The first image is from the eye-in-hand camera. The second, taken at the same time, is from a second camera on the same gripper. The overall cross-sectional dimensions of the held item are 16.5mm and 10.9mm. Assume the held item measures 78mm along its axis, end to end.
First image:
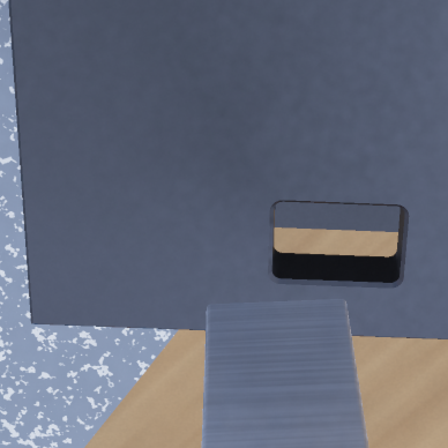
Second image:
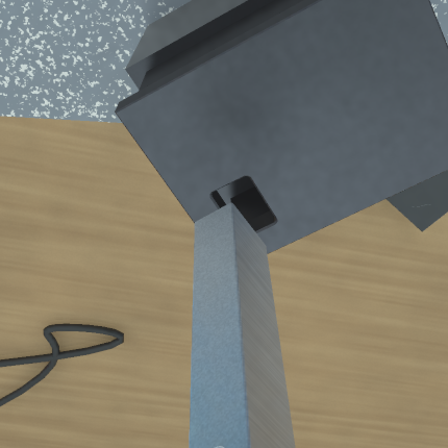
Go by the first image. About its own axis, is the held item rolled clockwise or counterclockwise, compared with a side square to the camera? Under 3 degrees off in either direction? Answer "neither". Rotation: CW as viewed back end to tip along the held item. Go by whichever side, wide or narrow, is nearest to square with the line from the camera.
neither
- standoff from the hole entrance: 21.7 mm
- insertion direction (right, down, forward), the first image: [0.00, -0.42, 0.91]
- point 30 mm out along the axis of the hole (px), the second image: [247, 275]
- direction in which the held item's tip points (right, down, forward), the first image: [-0.07, -0.42, 0.90]
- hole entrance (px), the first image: [337, 245]
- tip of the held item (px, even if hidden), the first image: [277, 337]
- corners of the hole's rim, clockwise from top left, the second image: [210, 194], [247, 175], [277, 222], [240, 239]
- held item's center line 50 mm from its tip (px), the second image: [242, 417]
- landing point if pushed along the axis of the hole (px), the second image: [230, 189]
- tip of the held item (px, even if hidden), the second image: [230, 233]
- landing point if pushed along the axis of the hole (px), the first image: [283, 244]
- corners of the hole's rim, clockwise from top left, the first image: [274, 203], [405, 208], [399, 285], [271, 280]
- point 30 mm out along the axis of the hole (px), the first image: [340, 380]
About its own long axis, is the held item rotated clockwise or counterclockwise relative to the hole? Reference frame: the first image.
counterclockwise
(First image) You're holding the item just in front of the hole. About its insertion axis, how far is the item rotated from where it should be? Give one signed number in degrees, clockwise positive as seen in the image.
-3°
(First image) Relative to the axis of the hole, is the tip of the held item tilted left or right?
left
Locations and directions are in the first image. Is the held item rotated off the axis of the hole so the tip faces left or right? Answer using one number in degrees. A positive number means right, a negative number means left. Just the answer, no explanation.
-4
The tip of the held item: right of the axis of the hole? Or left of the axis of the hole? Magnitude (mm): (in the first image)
left, 7.5 mm
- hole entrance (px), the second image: [244, 208]
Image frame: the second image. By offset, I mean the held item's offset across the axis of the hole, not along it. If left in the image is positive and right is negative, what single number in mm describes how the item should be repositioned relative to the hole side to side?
-3.7 mm
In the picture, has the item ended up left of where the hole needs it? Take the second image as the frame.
Yes
